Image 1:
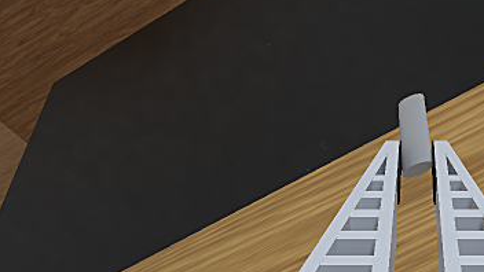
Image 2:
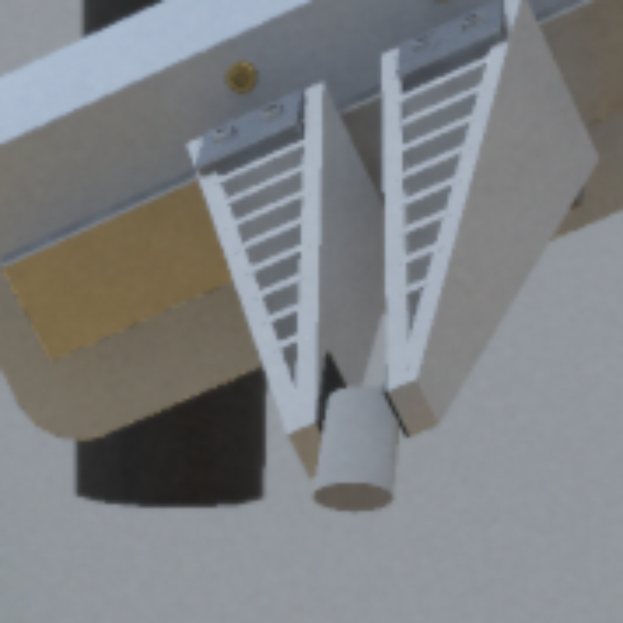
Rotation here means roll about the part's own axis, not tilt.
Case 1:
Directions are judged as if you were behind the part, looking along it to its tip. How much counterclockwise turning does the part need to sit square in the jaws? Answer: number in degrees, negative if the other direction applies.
-26
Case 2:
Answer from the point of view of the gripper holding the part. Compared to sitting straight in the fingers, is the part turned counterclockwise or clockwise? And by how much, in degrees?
counterclockwise, 26°
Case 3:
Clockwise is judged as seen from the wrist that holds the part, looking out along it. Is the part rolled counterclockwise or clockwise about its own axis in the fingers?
counterclockwise
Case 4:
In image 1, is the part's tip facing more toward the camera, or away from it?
away
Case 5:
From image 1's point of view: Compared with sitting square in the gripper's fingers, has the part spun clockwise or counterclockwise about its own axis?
counterclockwise
